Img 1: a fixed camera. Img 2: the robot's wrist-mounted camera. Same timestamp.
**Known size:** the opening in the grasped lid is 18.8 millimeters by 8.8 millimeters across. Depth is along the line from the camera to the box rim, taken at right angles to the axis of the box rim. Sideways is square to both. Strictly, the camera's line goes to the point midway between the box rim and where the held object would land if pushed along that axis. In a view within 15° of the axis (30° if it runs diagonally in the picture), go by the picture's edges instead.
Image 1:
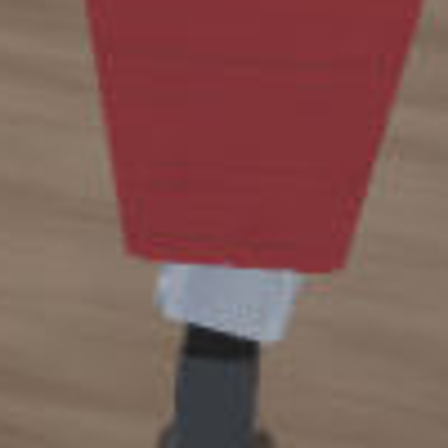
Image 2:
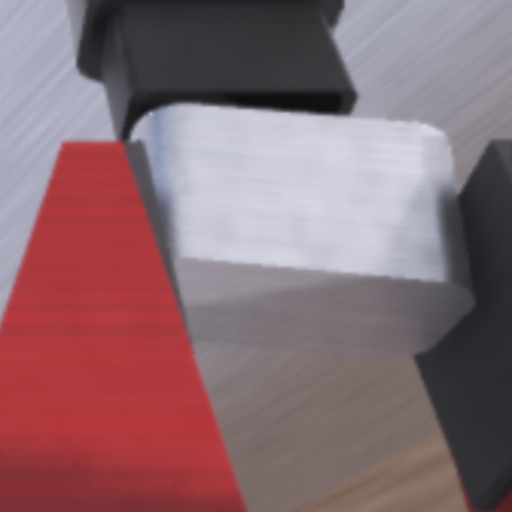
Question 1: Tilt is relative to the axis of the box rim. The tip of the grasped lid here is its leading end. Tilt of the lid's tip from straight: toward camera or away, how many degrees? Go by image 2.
Toward, 7°
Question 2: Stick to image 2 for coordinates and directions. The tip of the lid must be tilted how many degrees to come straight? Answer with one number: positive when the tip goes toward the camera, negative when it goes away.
-7°
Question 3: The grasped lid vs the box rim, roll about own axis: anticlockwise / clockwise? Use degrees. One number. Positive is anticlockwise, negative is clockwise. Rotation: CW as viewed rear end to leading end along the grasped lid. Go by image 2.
0
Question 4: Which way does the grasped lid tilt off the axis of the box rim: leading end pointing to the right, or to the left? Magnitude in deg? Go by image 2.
11 degrees right
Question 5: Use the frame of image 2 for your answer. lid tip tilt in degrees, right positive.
11
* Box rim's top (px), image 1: (221, 340)
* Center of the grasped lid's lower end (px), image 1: (224, 290)
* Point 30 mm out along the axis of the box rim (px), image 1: (245, 6)
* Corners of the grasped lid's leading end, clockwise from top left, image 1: (169, 234), (294, 268), (283, 350), (149, 314)
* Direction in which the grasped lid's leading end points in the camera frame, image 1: [-0.28, 0.93, 0.23]
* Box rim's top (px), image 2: (235, 123)
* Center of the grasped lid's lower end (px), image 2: (277, 159)
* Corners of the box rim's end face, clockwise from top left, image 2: (131, 88), (362, 88), (332, 156), (115, 156)
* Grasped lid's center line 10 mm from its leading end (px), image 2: (285, 277)
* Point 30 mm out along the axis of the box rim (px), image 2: (344, 467)
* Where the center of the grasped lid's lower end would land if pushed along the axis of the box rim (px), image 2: (264, 122)
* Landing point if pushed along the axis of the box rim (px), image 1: (221, 334)
